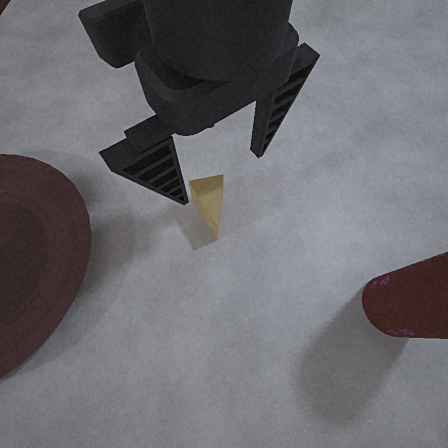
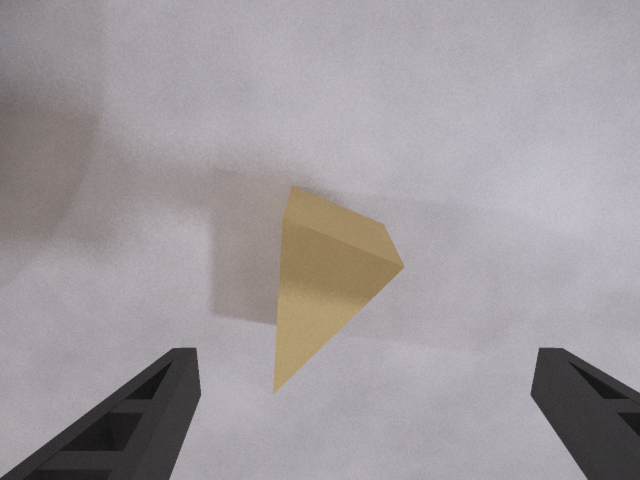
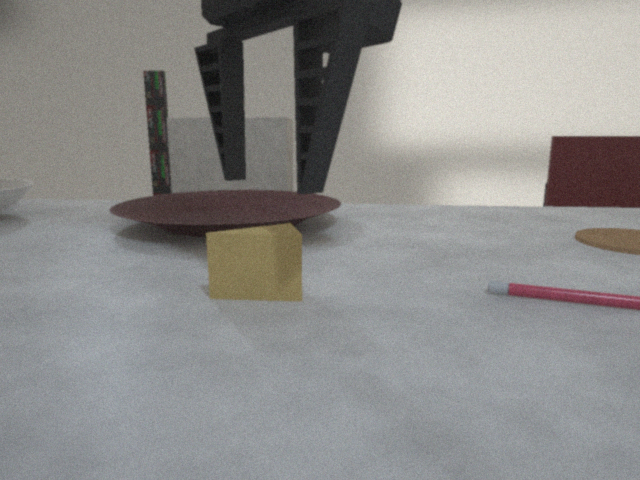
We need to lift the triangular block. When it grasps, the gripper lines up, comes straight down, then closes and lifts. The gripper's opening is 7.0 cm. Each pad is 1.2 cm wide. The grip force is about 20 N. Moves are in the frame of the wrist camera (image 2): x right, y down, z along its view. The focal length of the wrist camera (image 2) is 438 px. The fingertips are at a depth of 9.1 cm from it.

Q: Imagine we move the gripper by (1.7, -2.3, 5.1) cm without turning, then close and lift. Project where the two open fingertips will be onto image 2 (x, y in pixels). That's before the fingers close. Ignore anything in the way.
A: (293, 252) and (508, 252)

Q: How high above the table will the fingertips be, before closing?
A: 0.8 cm

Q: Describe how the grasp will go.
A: A finger hits the triangular block on the way in.

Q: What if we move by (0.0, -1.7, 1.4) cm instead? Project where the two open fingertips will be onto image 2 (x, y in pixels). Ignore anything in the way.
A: (214, 284) and (506, 284)

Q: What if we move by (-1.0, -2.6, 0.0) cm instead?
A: (152, 244) and (488, 244)

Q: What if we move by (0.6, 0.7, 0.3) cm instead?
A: (232, 399) and (556, 398)

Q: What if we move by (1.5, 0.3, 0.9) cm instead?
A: (276, 374) and (581, 374)
